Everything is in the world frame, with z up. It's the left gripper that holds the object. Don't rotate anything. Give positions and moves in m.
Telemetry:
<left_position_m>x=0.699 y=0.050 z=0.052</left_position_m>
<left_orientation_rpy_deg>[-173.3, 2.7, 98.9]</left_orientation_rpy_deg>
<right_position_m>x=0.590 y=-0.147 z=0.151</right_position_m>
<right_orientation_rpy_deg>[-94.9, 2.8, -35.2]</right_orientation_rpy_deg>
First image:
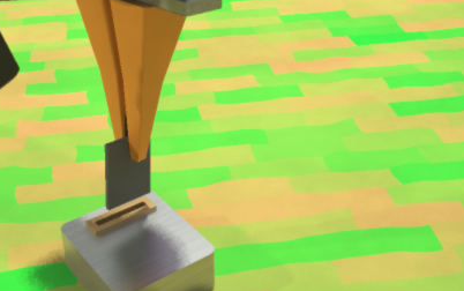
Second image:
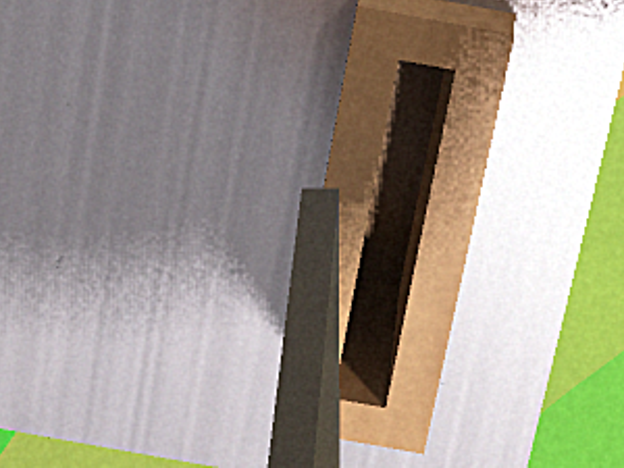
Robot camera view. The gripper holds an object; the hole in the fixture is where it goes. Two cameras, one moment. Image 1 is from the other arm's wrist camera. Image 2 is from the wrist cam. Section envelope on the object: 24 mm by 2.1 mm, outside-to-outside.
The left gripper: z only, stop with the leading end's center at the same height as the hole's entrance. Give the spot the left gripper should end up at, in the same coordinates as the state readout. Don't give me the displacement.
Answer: x=0.699 y=0.050 z=0.044
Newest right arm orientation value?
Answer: [-94.9, 2.8, -35.2]
